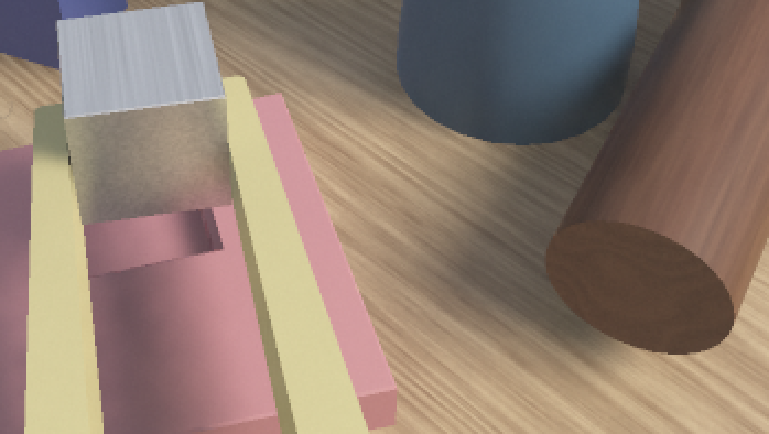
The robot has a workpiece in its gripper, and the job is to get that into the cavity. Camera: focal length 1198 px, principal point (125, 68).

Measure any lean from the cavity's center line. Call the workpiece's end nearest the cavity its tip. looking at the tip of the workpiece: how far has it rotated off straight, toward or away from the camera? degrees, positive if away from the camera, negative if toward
-3°
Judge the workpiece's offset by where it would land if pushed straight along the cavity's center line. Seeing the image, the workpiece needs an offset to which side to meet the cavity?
The left
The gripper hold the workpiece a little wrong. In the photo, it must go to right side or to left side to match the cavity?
Left side
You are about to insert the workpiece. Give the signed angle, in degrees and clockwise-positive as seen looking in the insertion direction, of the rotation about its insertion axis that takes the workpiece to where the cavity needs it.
-4°
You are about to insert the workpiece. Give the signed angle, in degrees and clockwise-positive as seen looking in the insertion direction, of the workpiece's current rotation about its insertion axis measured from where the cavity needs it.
+4°
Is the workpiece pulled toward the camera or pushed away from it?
pulled
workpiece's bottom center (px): (148, 163)
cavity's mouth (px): (131, 206)
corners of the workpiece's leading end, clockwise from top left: (72, 125), (209, 107), (231, 206), (81, 226)
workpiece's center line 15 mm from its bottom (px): (139, 84)
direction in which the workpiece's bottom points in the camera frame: [0.09, 0.77, 0.63]
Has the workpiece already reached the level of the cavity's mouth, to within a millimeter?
no
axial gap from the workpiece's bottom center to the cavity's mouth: 16.3 mm
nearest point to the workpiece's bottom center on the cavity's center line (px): (119, 134)
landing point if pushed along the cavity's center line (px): (160, 236)
